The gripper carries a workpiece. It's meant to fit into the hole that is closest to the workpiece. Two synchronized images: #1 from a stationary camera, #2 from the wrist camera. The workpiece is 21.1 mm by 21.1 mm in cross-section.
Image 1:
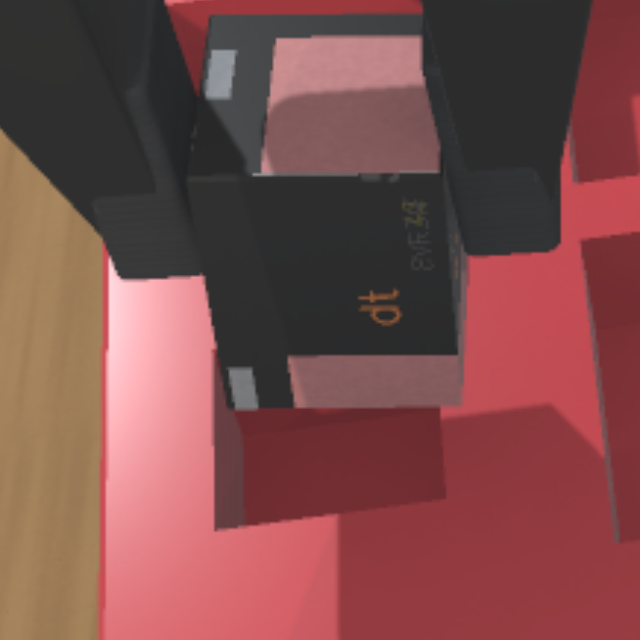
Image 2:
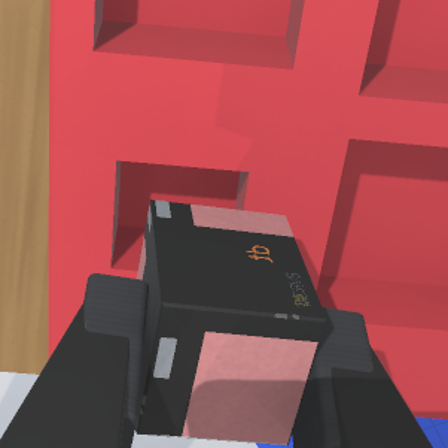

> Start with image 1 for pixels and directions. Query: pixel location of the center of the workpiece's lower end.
(351, 326)

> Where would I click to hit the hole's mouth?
(326, 422)

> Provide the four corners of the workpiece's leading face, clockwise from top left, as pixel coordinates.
(246, 247), (469, 245), (462, 409), (227, 411)

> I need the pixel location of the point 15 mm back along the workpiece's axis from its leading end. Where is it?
(336, 206)

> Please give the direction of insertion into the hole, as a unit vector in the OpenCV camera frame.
[0.09, 0.55, 0.83]

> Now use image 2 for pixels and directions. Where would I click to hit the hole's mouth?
(177, 222)

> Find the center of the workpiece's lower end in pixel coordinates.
(205, 265)

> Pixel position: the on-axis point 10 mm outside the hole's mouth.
(175, 255)

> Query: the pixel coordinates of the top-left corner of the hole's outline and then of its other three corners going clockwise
(116, 160), (249, 172), (233, 279), (110, 268)

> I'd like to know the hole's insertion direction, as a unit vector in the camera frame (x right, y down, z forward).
[0.02, -0.53, 0.85]

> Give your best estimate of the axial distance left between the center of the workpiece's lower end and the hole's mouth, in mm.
12.8

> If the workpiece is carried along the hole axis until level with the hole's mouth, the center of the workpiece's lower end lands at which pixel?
(205, 221)

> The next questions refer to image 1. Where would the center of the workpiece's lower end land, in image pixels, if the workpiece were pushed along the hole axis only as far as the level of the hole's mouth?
(375, 410)

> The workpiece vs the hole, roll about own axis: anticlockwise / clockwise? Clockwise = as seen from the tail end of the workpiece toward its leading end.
clockwise

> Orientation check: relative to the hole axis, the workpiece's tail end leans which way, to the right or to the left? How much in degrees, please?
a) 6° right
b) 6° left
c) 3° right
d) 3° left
a

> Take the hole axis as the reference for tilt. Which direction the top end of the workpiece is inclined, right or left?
It is inclined to the right.

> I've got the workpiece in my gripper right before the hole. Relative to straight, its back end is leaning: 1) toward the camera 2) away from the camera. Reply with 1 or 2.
2

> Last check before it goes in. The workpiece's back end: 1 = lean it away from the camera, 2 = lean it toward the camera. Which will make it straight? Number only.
2

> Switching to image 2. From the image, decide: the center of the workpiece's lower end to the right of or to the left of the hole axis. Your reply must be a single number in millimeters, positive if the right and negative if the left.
4.9
